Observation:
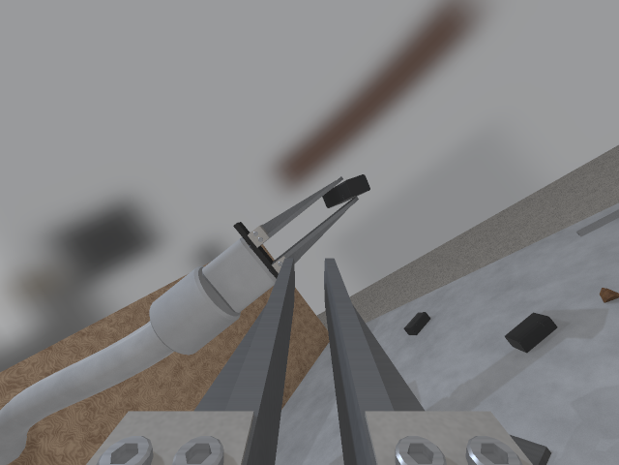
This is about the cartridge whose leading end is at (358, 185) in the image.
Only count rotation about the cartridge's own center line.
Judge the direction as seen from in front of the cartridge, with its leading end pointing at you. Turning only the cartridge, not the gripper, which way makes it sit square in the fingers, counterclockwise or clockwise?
Counterclockwise
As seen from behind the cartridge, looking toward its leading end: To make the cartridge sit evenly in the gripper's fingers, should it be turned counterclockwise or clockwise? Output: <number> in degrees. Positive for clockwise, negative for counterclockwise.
16.0
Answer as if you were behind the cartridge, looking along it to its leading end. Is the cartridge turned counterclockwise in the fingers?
Yes
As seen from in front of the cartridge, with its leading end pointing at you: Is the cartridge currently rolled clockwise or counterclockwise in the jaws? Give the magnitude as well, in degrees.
16.0° clockwise
